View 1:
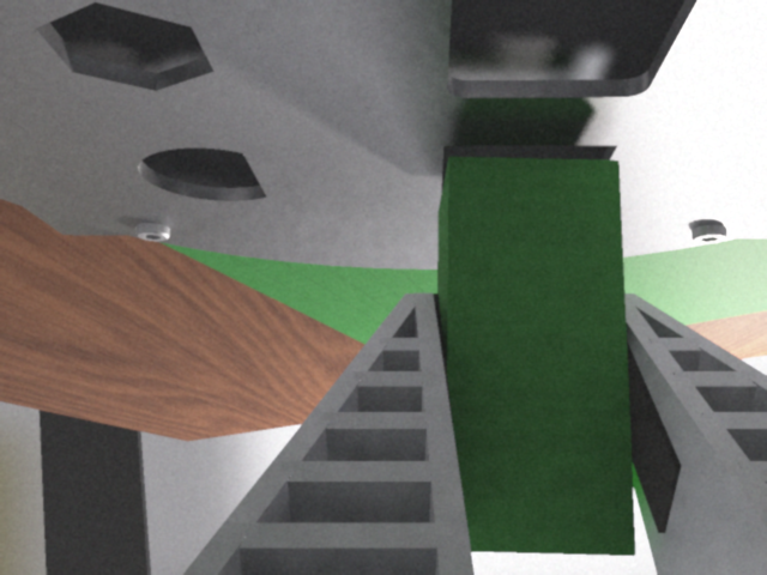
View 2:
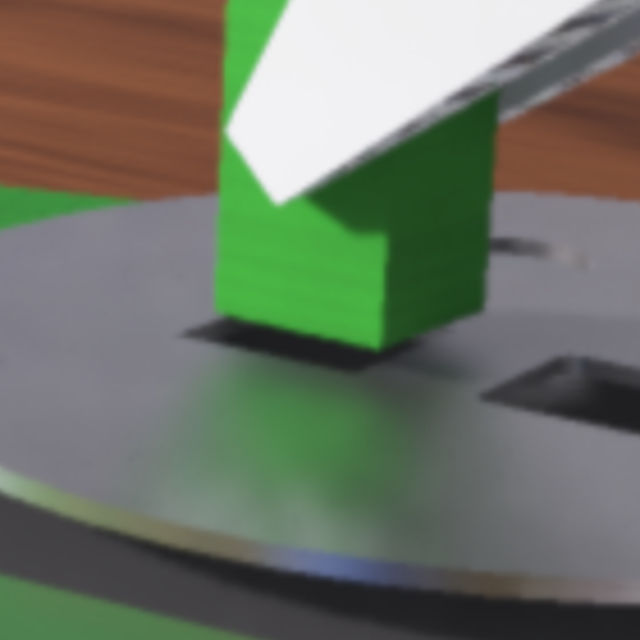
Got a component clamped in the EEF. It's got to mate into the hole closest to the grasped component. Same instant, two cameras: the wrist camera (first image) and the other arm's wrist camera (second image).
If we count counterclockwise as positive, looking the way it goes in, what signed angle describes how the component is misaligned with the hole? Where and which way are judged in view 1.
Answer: -2.8°
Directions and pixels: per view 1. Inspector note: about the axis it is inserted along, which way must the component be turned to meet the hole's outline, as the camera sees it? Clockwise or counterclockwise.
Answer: counterclockwise
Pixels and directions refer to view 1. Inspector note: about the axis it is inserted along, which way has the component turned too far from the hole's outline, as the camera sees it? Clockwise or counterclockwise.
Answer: clockwise
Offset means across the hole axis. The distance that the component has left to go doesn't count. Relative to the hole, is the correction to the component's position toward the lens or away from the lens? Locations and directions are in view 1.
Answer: Away from the lens
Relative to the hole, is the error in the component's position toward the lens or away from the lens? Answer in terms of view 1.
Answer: Toward the lens
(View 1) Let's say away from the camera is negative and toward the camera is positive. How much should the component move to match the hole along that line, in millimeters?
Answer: -3.8 mm
